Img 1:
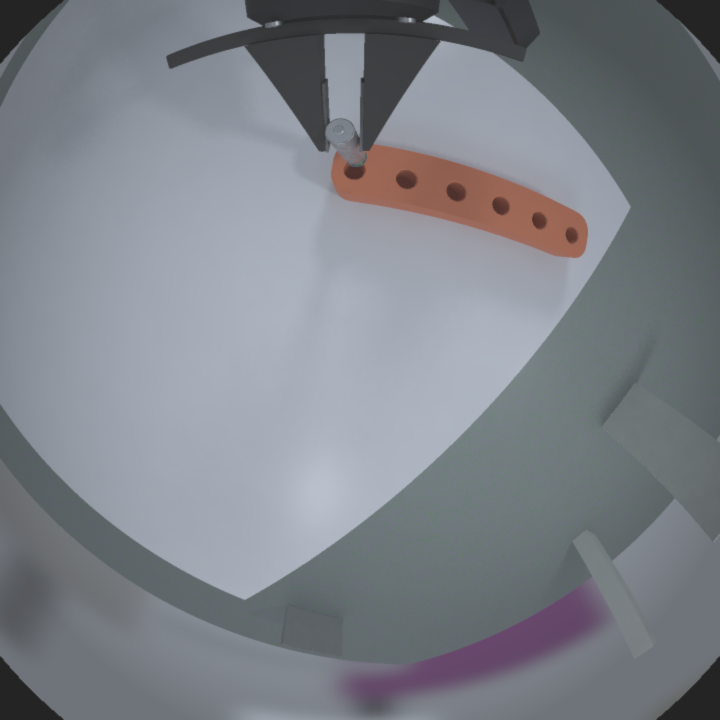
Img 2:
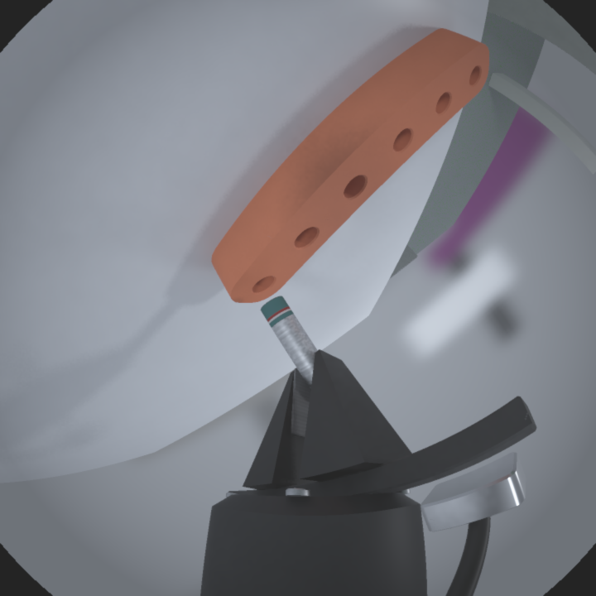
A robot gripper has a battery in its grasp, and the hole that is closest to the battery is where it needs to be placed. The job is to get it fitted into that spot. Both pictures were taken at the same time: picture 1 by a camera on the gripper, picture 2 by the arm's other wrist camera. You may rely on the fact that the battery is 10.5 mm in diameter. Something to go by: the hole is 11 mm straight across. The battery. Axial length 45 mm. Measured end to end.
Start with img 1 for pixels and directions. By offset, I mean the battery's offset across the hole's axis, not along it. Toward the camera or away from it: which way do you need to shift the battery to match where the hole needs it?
Toward
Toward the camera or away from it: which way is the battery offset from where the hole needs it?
Away
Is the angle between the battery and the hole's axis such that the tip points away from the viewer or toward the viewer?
away
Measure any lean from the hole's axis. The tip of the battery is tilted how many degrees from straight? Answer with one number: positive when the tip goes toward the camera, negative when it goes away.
-6°
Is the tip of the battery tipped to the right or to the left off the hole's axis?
right
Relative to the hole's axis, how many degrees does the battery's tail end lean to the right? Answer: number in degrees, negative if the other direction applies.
-7
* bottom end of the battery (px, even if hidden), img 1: [356, 157]
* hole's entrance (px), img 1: [354, 169]
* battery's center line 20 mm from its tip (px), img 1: [349, 147]
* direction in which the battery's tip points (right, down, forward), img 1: [0.12, -0.44, 0.89]
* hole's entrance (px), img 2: [263, 285]
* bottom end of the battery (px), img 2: [271, 302]
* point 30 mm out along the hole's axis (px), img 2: [303, 343]
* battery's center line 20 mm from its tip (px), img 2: [298, 345]
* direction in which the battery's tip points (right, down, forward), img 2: [-0.54, -0.82, 0.18]
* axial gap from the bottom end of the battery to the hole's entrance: 9.9 mm
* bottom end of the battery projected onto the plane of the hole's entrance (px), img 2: [259, 284]
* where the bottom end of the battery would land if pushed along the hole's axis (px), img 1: [356, 163]
